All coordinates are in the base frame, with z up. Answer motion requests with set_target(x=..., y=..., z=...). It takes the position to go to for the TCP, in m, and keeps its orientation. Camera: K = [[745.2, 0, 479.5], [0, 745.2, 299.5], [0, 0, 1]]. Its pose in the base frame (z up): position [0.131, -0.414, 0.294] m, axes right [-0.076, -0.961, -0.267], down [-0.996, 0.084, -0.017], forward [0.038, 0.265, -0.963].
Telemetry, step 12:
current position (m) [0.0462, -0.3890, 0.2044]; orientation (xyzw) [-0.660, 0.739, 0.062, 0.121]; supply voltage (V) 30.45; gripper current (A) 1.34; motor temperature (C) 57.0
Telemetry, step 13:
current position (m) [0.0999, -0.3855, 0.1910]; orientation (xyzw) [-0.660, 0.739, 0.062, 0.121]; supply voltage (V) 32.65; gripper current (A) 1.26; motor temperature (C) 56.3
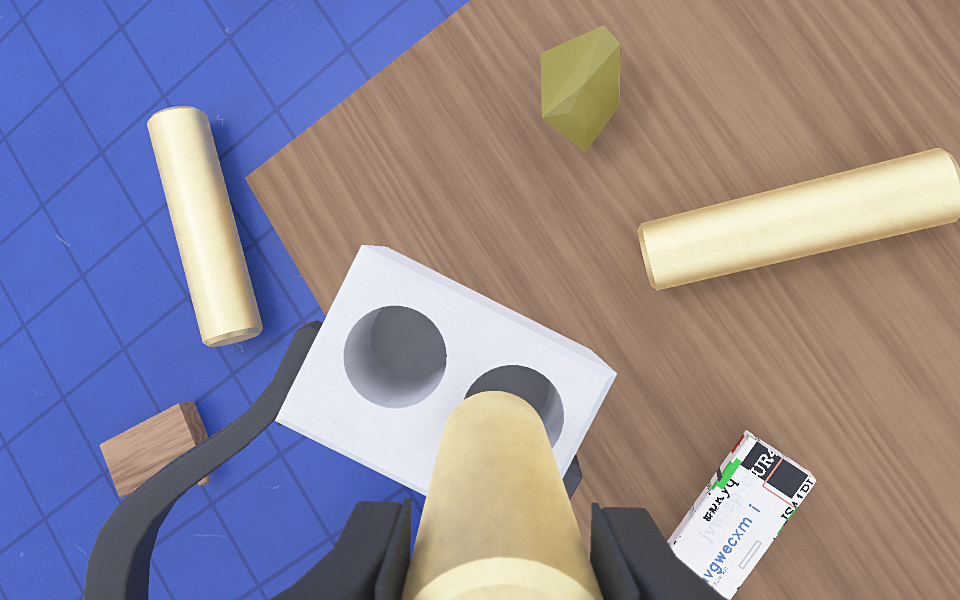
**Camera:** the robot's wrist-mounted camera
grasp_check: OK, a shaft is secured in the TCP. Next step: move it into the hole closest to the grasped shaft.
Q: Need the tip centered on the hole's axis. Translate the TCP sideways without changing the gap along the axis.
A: set_target(x=0.1042, y=-0.3905, z=0.1901)
